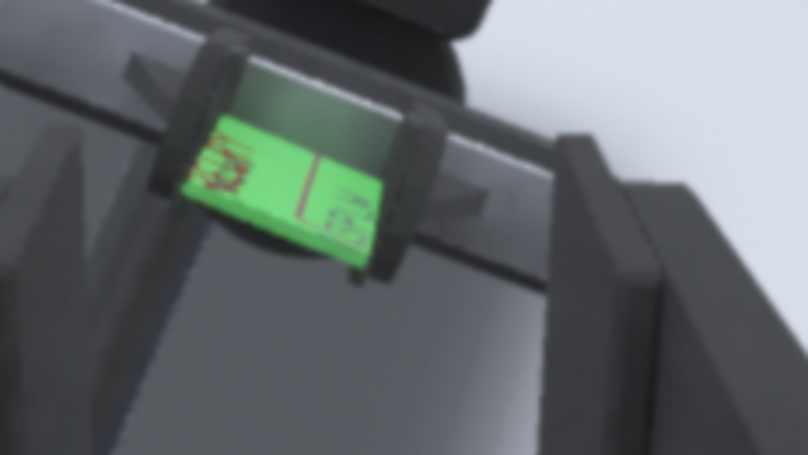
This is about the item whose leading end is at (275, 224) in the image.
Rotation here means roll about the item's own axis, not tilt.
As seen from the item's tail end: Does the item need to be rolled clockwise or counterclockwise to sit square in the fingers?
clockwise
